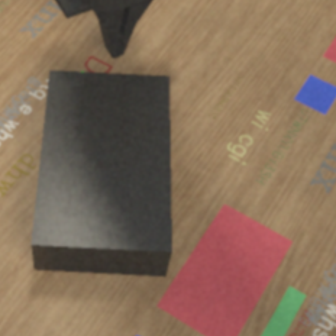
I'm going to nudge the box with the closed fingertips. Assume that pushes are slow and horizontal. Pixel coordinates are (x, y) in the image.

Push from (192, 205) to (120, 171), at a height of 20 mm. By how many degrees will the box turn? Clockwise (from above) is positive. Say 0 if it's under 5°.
0
